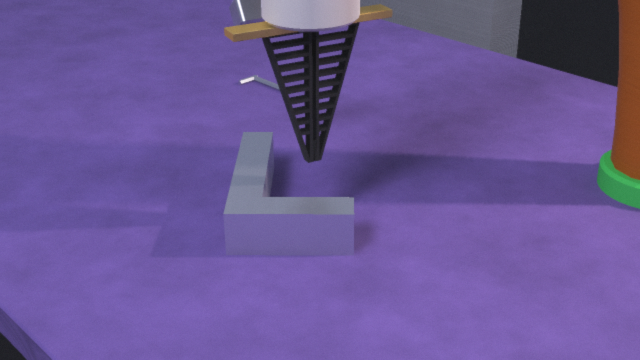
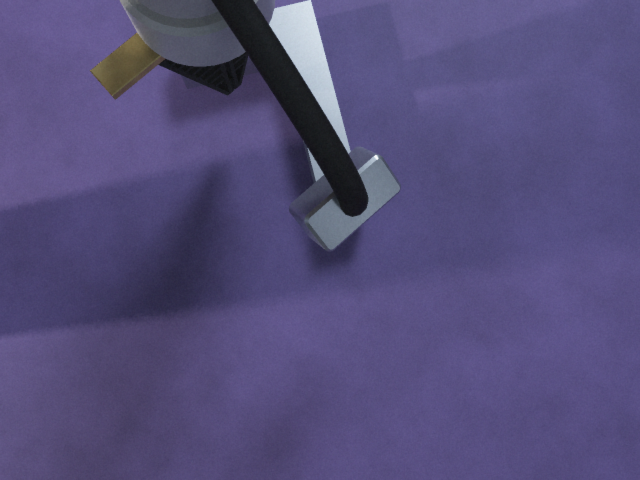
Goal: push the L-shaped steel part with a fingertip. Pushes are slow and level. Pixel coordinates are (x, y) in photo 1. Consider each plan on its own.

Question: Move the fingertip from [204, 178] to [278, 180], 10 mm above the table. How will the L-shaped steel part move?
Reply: It slides, and turns clockwise by about 25° (seen from above).

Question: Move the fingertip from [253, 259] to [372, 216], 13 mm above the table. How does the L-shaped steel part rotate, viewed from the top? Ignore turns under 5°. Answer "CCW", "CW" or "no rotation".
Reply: CCW

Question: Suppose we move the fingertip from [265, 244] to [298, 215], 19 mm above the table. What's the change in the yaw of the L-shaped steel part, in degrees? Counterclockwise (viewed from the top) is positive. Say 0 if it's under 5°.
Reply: 18

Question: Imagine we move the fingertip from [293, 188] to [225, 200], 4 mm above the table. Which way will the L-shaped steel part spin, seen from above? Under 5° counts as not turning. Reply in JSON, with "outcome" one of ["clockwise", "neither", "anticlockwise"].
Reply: {"outcome": "anticlockwise"}

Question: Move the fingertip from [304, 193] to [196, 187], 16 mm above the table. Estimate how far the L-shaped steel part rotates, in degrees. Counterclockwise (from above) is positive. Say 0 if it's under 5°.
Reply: 30

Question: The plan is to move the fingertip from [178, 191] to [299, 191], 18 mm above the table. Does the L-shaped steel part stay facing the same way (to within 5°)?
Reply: No.
